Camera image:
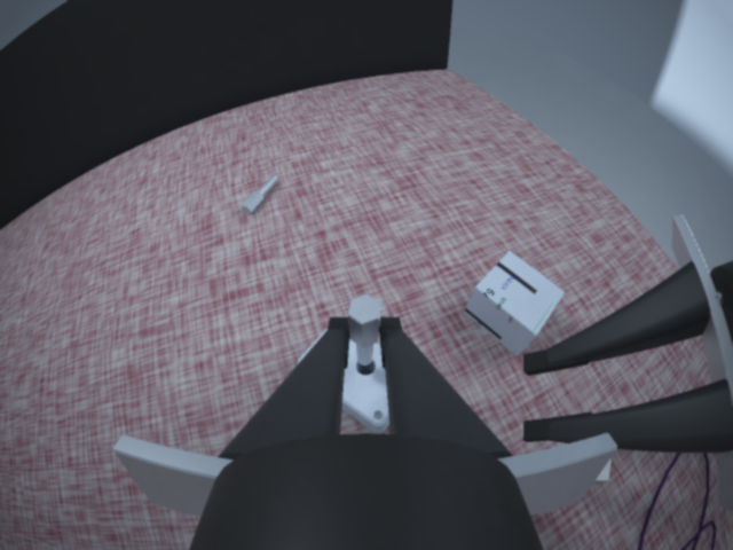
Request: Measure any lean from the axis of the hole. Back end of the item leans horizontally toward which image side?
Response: Right

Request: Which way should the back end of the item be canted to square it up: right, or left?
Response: It should be canted left.

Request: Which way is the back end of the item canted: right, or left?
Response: It's canted right.
